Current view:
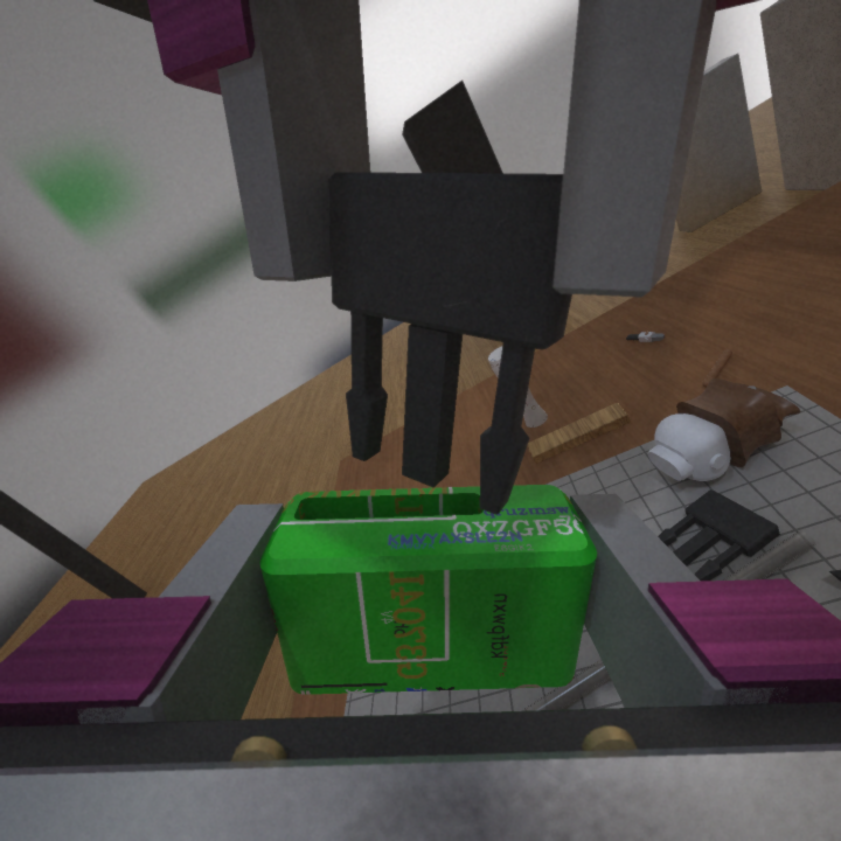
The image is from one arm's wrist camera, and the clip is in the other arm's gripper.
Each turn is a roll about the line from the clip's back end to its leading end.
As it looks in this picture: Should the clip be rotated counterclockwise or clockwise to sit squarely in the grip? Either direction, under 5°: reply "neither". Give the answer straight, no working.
neither
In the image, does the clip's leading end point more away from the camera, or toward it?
away
